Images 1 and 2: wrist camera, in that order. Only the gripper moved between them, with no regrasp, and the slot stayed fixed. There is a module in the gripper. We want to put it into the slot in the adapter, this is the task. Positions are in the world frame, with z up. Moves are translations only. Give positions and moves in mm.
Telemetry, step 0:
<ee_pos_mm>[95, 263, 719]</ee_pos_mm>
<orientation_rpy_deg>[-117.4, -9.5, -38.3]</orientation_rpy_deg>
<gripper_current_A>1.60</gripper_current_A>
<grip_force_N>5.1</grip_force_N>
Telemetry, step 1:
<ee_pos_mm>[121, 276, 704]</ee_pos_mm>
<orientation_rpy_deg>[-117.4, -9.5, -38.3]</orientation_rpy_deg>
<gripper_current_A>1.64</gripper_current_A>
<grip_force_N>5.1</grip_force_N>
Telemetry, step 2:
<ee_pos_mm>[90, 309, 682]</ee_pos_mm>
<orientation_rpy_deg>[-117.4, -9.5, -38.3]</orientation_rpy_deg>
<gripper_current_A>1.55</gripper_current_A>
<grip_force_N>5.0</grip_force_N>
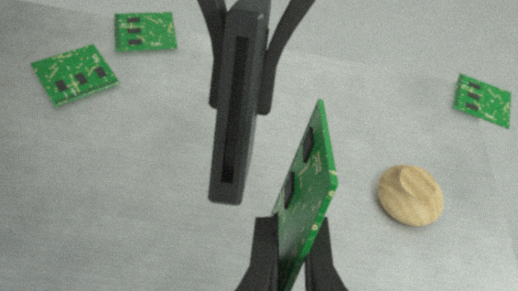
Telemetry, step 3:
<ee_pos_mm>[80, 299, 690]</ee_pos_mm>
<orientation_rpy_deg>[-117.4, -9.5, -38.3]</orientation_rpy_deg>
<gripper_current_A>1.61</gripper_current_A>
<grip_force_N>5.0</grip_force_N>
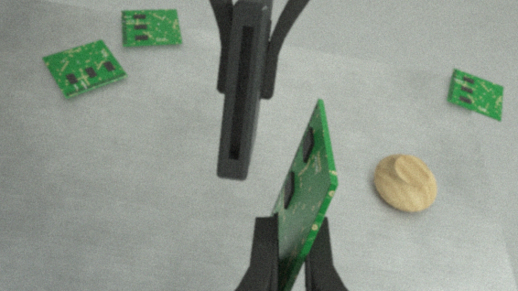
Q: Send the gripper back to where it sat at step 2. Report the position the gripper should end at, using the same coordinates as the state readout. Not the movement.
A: [90, 309, 682]
